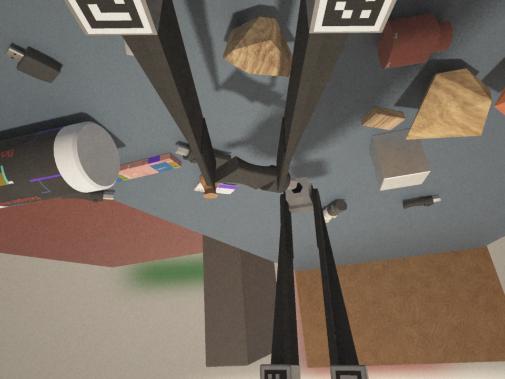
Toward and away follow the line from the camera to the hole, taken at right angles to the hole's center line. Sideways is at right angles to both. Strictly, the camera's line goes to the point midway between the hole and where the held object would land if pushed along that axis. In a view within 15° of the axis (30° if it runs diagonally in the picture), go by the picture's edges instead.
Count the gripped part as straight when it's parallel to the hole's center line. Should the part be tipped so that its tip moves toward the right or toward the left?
Its tip should move toward the left.
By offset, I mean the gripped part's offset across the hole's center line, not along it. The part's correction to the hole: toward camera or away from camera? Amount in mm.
Away from camera, 2.0 mm.
